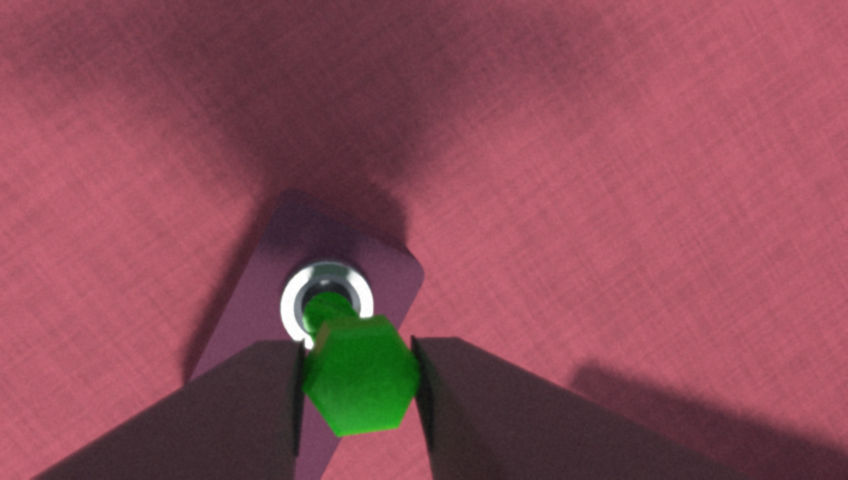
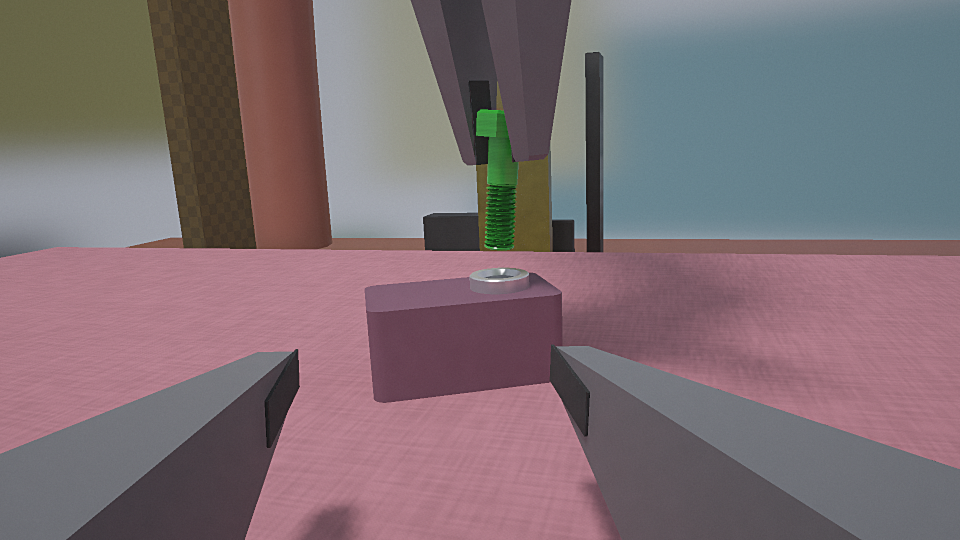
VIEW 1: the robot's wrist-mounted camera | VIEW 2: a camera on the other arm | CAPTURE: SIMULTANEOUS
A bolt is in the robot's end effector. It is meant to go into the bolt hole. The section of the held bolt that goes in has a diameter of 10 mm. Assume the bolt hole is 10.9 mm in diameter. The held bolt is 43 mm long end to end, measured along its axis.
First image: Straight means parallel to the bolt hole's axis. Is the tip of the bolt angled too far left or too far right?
Too far left
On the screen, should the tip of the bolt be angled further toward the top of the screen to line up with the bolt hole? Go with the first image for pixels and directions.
Yes
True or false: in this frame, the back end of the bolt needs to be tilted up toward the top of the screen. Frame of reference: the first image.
False
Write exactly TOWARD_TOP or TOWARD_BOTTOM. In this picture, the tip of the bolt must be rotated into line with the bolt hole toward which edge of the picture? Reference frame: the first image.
TOWARD_TOP
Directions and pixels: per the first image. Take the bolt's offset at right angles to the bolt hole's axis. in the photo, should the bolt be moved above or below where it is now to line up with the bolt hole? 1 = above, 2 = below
2
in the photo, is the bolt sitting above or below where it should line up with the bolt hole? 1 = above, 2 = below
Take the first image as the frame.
1
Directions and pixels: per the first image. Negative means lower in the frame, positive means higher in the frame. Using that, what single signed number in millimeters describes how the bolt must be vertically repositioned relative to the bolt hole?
-0.7 mm
